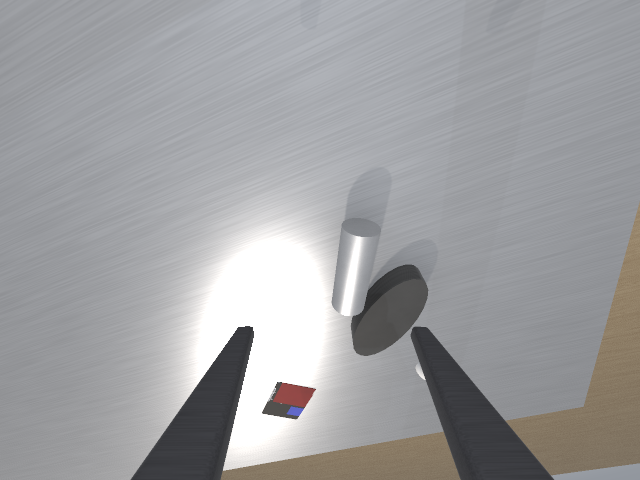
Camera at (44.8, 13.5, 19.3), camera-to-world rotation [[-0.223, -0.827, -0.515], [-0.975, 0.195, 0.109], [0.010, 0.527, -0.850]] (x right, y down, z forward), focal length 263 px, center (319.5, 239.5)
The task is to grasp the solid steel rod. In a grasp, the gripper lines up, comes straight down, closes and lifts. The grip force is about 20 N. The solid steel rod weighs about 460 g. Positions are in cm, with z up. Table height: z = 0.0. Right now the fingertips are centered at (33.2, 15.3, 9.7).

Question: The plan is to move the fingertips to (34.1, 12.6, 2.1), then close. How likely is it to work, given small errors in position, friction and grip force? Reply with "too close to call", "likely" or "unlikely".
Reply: too close to call
